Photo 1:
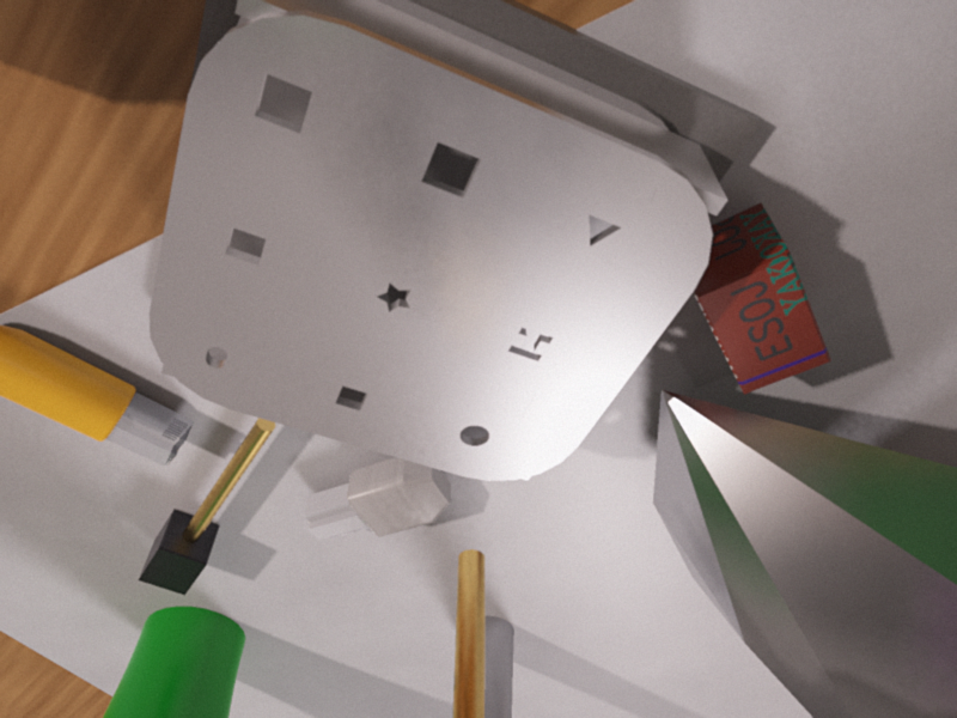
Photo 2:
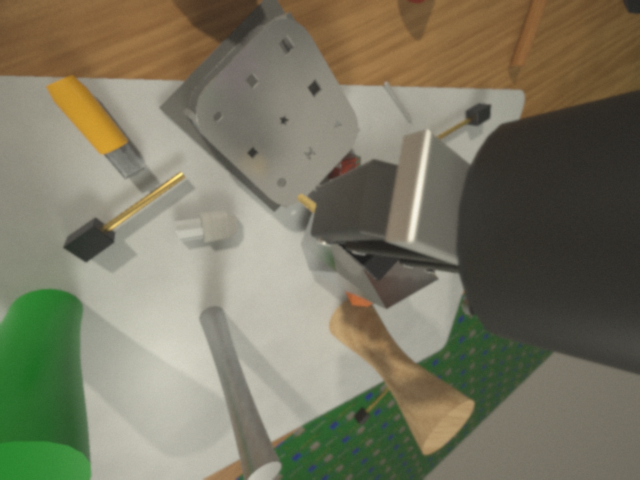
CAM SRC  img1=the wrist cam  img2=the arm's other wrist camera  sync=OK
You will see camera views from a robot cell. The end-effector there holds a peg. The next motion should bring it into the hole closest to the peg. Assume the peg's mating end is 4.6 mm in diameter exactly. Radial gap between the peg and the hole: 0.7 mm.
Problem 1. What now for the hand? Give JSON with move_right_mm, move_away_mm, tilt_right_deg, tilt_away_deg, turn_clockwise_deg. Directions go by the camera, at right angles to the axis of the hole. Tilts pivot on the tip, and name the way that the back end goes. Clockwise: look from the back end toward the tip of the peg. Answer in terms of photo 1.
{"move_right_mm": 0.2, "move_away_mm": -0.3, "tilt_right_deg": 0, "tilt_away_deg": 0, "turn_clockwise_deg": 0}
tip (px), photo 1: (471, 557)
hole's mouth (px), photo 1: (474, 435)
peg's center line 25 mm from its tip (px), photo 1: (468, 704)
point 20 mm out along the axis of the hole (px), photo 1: (473, 517)
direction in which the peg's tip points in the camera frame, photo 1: [0.01, -0.65, 0.76]
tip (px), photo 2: (301, 197)
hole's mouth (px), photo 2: (281, 182)
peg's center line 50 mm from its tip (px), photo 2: (352, 237)
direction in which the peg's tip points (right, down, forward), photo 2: [-0.49, -0.43, 0.76]
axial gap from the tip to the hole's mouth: 28.2 mm
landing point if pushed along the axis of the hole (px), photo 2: (281, 182)
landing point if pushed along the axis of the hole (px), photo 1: (473, 436)
